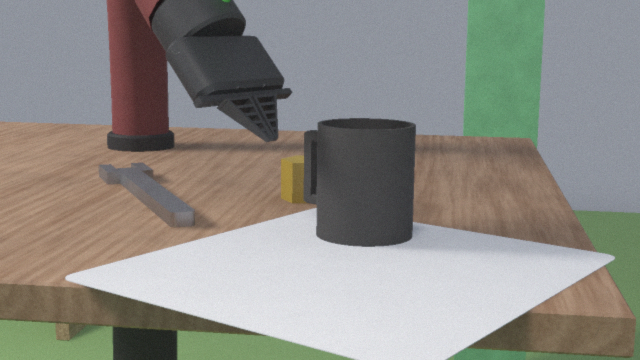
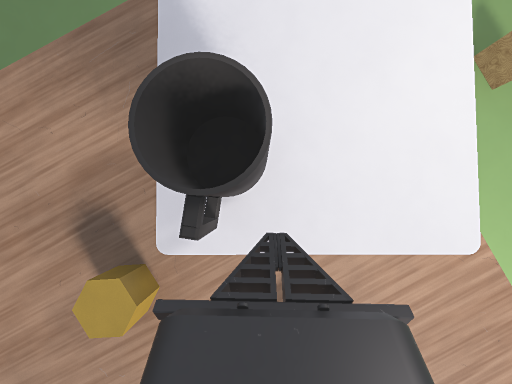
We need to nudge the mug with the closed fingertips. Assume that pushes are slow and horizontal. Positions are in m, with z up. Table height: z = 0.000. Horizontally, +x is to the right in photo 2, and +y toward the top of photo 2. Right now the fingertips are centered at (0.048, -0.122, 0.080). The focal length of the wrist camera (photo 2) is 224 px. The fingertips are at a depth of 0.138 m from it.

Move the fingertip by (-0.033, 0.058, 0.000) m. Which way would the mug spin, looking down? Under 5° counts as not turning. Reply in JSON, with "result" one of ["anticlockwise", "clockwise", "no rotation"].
{"result": "anticlockwise"}

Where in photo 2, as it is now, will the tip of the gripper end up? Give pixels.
(223, 141)

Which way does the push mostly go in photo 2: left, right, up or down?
up

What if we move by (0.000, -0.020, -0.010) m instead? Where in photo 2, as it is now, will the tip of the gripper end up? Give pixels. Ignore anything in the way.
(275, 262)

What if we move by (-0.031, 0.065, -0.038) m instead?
(233, 145)

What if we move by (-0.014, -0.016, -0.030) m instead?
(254, 249)

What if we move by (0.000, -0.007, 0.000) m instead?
(276, 247)

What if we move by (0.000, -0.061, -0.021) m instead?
(274, 317)
